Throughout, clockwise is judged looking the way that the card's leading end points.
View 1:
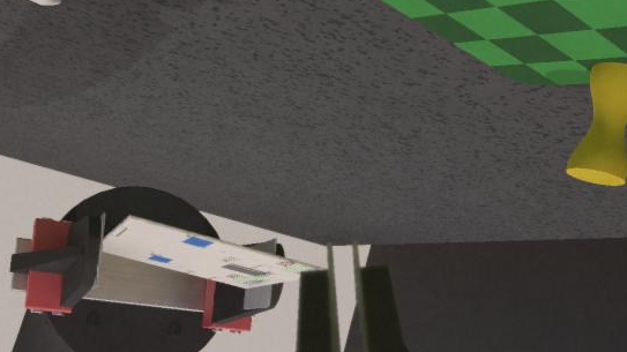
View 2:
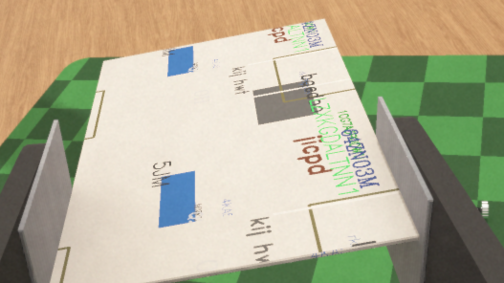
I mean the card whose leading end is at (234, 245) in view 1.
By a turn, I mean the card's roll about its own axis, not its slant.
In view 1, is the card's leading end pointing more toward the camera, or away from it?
toward
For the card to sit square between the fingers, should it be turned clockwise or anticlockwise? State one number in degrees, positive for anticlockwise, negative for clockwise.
-7
